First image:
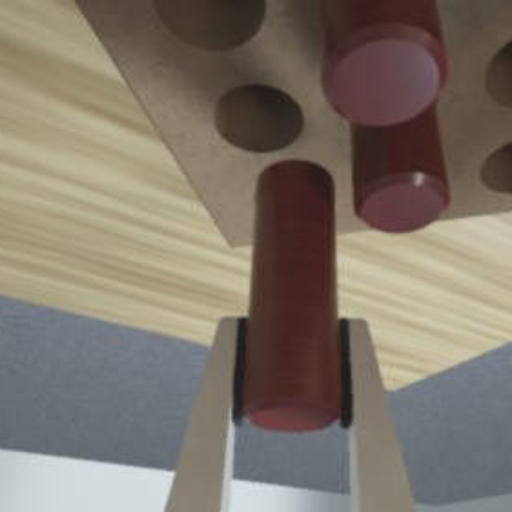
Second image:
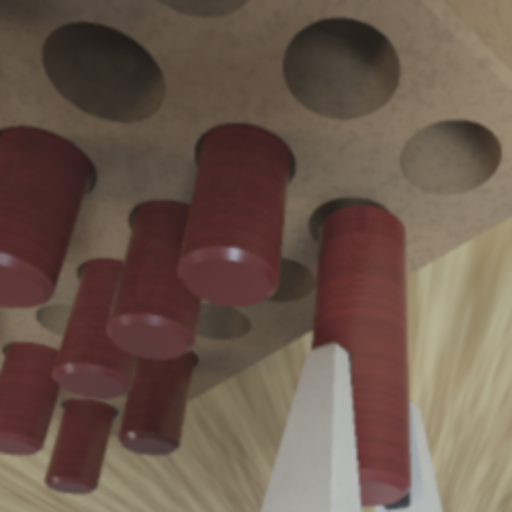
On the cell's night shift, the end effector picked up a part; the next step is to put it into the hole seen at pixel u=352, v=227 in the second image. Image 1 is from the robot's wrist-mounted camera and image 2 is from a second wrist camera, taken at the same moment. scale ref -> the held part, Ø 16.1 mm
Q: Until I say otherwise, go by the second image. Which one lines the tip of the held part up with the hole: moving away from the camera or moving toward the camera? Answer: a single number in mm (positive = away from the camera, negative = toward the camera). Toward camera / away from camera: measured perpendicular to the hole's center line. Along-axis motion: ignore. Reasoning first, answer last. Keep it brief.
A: The second image: leading end at [362, 230], hole at [352, 227]
The first image: leading end at [295, 181], hole at [258, 121]
Let g be the gap along the axis, d the offset away from the second image's camera, and s the offset to the right in the second image
s ≈ 2.1 mm
In the second image it looks 0.4 mm out along the axis: 0.77 g + 0.64 d - 0.01 s = 0.4
In the first image it looks 11.3 mm out along the axis: 0.69 g - 0.33 d + 0.64 s = 11.3
Solving: g = 9.4 mm, d = -10.6 mm
Answer: 10.6

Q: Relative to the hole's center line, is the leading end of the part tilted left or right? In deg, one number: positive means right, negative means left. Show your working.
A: Leading end at [362, 230]
30 mm back along its center line: [359, 374]
If it were straight, that would be at [360, 374]
The difference has a component of 1.4 px left
At about 6.19 px/mm, that's 1.4 / 6.19 = 0.2 mm
Its rear end leans asin(0.2 / 30) = 0° that way
Answer: 0

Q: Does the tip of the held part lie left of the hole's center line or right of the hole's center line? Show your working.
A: Leading end at [362, 230], hole at [352, 227]
Gap along the axis ≈ 9.3 mm
Pushed straight in, it lands at [363, 192]
Its miss has a component of 10.3 px right
Scale that way ≈ 4.97 px/mm
Offset = 10.3 / 4.97 = 2.1 mm
Answer: right

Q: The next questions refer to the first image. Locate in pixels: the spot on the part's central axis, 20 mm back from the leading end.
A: [294, 264]

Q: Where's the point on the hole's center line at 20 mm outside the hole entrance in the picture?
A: [253, 199]

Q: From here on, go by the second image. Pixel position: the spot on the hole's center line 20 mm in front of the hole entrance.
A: [350, 308]

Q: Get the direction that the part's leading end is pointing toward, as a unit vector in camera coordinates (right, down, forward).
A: [0.01, -0.86, 0.51]

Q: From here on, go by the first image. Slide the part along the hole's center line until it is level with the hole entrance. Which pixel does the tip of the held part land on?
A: [296, 148]

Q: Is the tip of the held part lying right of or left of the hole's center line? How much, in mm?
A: right, 8.1 mm

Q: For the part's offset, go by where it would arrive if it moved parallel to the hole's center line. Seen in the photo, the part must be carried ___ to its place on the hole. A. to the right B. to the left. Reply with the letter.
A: B

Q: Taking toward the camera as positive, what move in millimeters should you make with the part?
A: 7.1 mm

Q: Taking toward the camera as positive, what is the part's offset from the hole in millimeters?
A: -7.1 mm
